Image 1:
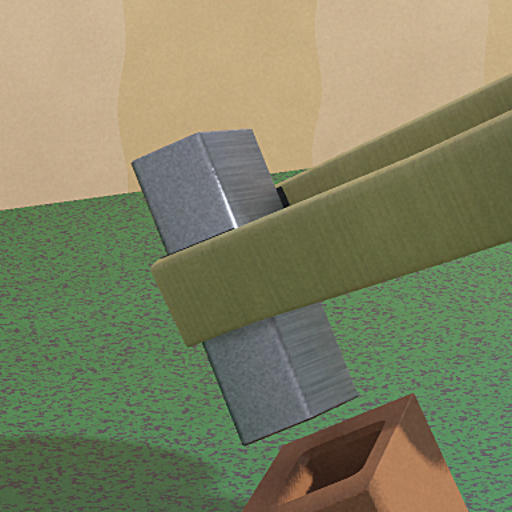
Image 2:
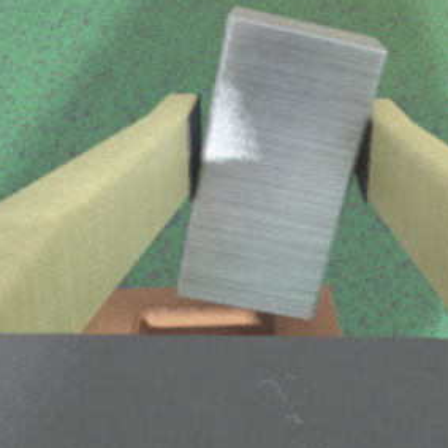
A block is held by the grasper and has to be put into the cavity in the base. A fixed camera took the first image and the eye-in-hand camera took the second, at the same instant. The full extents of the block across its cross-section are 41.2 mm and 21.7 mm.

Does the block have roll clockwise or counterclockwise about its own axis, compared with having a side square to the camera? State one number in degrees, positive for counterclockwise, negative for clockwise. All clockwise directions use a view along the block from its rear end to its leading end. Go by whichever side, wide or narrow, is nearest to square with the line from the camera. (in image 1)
-21
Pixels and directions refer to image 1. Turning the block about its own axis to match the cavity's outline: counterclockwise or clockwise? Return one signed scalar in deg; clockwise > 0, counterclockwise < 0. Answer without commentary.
-4
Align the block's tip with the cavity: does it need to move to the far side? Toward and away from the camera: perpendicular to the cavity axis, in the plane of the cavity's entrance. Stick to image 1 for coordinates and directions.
no
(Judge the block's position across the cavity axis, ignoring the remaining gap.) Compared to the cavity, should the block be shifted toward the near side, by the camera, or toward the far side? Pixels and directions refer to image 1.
Toward the near side, 12.6 mm.
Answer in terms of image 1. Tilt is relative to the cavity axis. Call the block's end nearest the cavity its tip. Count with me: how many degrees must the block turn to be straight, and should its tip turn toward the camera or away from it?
11 degrees, away from the camera.
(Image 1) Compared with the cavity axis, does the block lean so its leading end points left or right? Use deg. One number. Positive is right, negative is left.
-3
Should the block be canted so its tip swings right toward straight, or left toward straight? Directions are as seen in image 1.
Right
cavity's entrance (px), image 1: (330, 461)
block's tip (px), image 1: (302, 421)
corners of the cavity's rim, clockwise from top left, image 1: (307, 451), (380, 422), (354, 473), (276, 504)
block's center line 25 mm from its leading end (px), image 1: (268, 335)
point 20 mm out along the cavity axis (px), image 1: (298, 394)
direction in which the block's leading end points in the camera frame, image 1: [0.38, 0.93, -0.05]
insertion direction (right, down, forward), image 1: [0.40, 0.91, 0.15]
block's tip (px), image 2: (246, 287)
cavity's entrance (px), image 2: (208, 330)
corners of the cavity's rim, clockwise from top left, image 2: (142, 309), (275, 305), (280, 353), (129, 358)
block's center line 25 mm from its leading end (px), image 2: (263, 215)
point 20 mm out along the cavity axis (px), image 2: (206, 272)
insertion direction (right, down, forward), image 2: [-0.03, 0.94, 0.33]
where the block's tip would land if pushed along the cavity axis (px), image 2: (246, 317)
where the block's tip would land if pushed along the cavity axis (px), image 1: (318, 455)
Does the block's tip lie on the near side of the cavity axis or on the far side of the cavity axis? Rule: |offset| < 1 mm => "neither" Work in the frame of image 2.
far side
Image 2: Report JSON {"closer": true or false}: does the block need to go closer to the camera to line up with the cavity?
{"closer": true}
